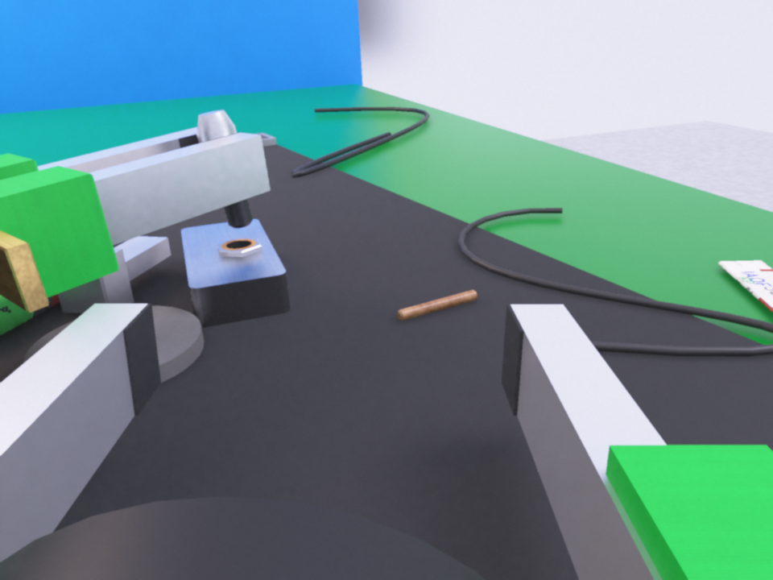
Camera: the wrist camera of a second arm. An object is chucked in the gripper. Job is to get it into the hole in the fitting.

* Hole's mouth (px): (238, 244)
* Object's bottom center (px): (241, 225)
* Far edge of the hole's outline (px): (238, 240)
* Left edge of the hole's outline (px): (225, 246)
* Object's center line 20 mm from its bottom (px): (229, 181)
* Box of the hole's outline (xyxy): [225, 240, 251, 248]
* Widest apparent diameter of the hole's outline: 26 px
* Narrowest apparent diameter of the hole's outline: 8 px
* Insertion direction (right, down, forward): [0.05, 0.92, 0.39]
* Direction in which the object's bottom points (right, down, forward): [0.17, 0.91, 0.38]
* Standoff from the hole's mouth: 8 mm
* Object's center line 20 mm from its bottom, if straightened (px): (235, 180)
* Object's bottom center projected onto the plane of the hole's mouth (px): (244, 242)
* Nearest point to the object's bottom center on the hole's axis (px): (236, 227)
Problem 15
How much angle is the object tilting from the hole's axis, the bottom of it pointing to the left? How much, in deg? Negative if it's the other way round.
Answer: -6.8
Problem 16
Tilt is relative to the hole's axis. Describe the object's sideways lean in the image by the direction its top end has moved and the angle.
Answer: Left, 6.8°
